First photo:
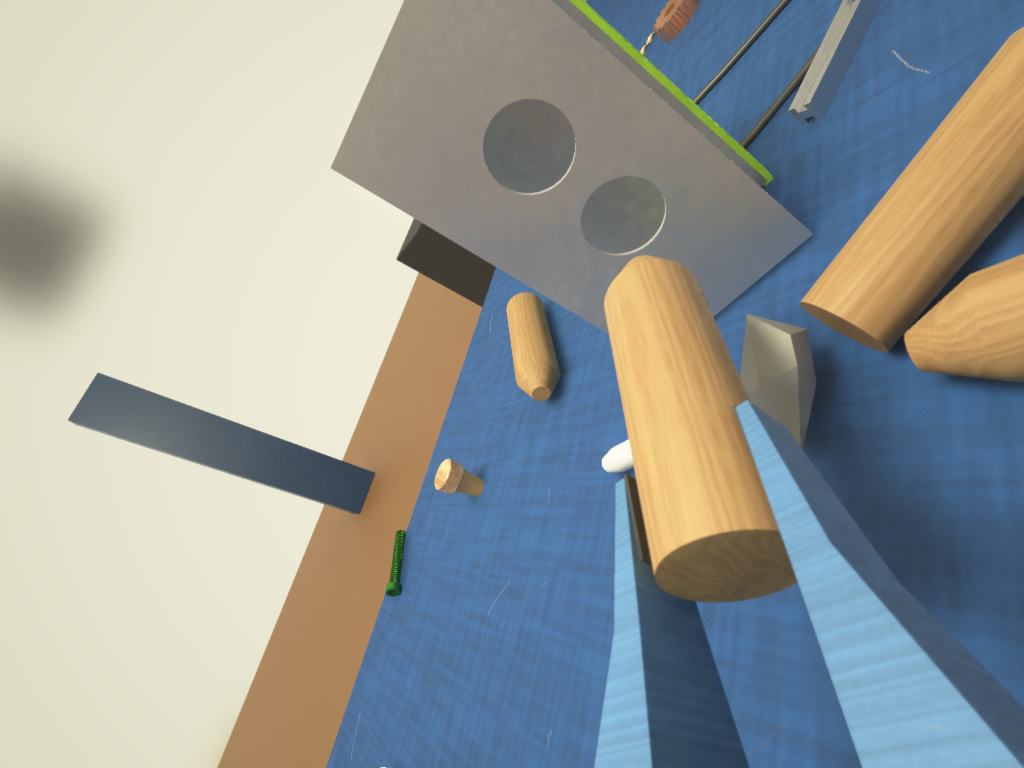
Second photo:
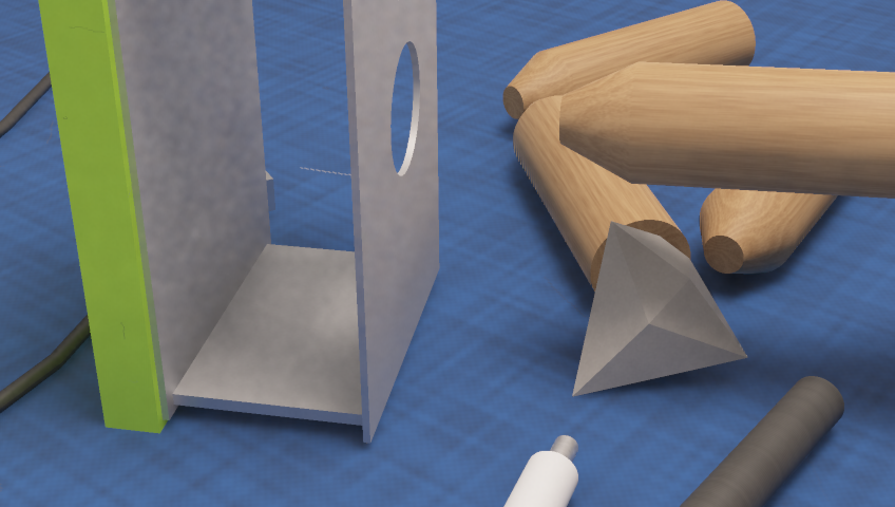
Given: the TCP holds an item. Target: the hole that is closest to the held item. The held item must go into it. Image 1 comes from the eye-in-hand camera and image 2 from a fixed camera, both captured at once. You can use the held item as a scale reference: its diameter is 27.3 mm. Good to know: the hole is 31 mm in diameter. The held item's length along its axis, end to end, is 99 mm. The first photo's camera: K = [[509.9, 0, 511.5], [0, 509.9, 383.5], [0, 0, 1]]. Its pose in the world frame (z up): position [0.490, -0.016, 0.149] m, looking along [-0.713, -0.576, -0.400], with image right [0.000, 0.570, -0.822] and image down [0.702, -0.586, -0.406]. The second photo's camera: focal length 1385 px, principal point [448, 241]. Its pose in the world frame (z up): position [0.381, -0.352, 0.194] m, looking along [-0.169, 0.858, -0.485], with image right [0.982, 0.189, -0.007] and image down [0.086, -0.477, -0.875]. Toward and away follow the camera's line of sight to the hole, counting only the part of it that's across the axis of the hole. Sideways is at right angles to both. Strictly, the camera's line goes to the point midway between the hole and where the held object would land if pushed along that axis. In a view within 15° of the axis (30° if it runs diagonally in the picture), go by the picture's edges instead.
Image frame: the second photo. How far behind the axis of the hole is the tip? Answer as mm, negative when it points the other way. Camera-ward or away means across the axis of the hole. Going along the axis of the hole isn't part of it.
0.5
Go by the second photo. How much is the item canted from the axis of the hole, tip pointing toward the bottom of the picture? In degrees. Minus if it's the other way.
1.2
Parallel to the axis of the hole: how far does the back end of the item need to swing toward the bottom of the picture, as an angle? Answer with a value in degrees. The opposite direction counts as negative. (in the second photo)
1.2
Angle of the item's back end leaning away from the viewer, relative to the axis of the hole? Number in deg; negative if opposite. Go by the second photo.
-0.6
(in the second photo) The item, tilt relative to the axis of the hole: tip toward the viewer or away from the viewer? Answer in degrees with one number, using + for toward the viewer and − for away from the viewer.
-0.6
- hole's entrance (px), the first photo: [622, 218]
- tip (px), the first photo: [641, 270]
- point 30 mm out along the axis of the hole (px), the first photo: [637, 261]
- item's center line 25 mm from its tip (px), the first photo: [656, 318]
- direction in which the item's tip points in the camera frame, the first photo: [0.02, -0.69, 0.72]
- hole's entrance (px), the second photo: [405, 108]
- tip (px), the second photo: [562, 119]
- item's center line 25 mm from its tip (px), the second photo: [673, 124]
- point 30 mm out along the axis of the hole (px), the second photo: [535, 118]
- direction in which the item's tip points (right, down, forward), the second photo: [-0.98, -0.07, 0.18]
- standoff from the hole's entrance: 36.1 mm
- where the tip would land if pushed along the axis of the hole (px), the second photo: [406, 108]
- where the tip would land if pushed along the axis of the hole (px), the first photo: [624, 217]
